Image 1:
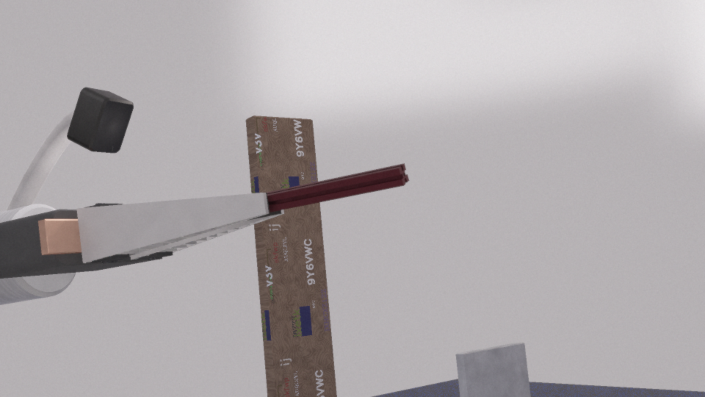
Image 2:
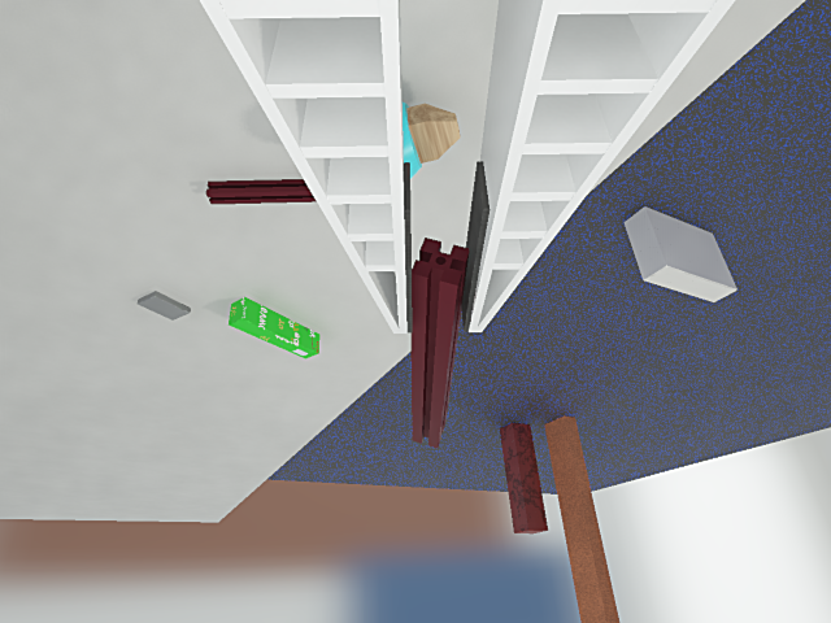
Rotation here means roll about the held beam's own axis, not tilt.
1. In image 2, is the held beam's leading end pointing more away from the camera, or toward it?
Away
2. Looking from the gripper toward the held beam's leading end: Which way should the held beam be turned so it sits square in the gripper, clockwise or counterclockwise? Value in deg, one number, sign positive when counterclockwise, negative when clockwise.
+19.3
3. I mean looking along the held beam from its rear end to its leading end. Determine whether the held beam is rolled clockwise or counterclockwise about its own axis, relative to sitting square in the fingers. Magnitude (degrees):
Clockwise, 19.3°
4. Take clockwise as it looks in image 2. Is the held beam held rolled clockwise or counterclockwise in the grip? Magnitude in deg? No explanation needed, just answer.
Clockwise, 19.3°
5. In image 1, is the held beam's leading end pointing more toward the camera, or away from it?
Toward
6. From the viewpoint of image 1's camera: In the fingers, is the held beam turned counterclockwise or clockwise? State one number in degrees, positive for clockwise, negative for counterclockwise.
-19.3
